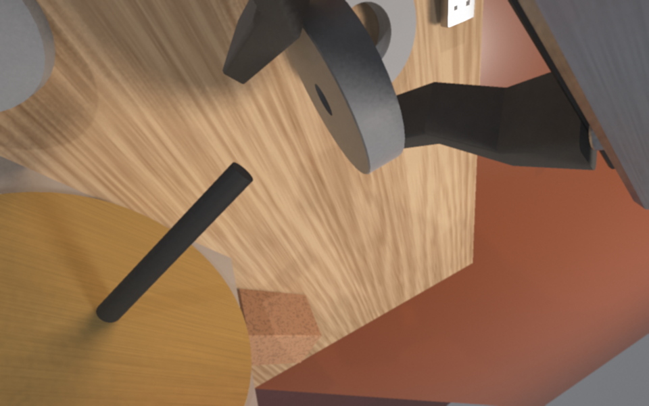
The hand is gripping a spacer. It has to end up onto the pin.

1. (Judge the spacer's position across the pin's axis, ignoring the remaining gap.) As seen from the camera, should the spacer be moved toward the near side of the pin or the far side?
near

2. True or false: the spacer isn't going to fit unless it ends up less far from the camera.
True

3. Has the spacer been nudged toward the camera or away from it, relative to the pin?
Away from it

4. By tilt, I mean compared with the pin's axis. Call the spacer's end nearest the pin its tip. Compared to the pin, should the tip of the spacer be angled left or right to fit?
Right.

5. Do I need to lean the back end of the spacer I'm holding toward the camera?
Yes.

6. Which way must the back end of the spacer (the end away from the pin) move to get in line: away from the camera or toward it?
Toward it

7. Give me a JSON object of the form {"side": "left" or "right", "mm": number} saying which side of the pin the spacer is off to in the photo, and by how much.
{"side": "right", "mm": 2}
